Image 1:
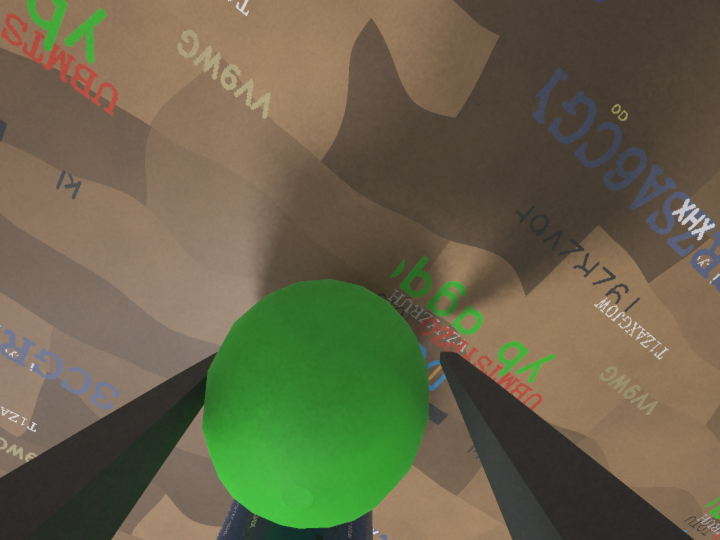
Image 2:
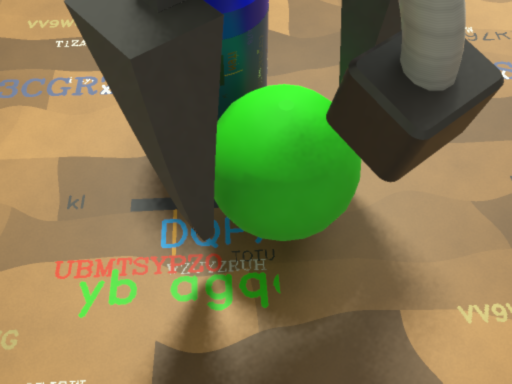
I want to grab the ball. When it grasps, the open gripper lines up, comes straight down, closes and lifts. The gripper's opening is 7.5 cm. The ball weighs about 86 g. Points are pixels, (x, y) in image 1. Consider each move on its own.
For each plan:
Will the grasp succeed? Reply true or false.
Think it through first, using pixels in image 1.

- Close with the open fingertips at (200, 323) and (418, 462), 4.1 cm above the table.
Way in: clear.
The fingers overlap it by 2.4 cm from their tips.
Width at the pads: 6.2 cm
Once gripped, the pads press on it about 10° from head-on.
Weight: about 86 g
Center of mass: (323, 382), 0.2 cm horizontally from the middle of where it's gripped
The pads can hold that.
Answer: true

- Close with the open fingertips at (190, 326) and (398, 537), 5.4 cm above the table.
Way in: clear.
The fingers overlap it by 1.1 cm from their tips.
They meet a corner or a slope.
That's too steep for friction to hold.
Answer: false

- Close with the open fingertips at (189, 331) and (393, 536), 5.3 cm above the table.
Way in: clear.
The fingers overlap it by 1.2 cm from their tips.
They meet a corner or a slope.
That's too steep for friction to hold.
Answer: false
